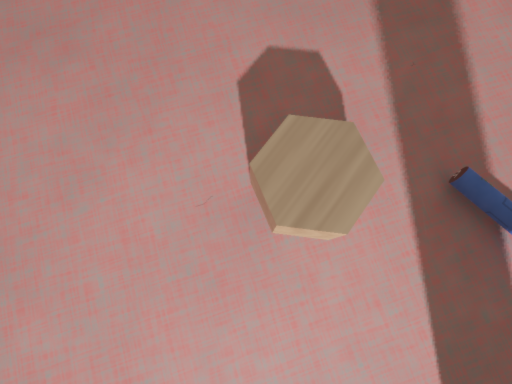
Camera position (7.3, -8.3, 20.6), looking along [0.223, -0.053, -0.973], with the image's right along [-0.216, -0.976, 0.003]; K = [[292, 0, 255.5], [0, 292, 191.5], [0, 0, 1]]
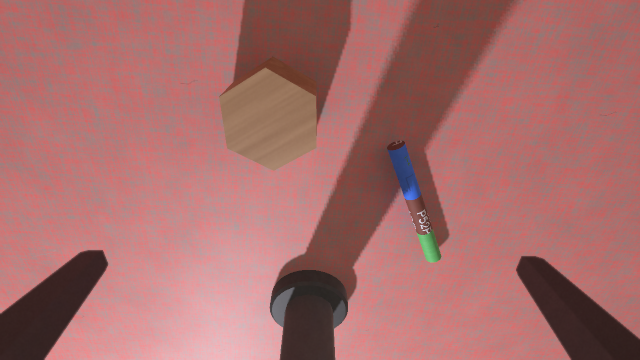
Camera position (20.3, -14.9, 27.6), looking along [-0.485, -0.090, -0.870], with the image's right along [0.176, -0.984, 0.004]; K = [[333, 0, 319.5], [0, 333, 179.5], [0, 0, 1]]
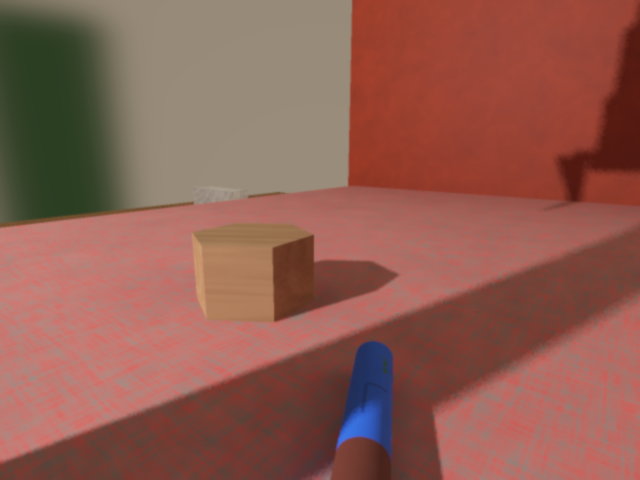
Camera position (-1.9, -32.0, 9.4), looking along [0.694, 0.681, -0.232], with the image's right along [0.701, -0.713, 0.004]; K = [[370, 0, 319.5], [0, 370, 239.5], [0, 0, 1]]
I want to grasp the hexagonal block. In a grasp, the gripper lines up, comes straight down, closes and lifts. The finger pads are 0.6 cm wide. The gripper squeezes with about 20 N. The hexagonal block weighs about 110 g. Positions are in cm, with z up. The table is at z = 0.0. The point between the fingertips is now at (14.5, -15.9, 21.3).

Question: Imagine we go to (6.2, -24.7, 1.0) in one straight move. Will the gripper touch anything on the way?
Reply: No
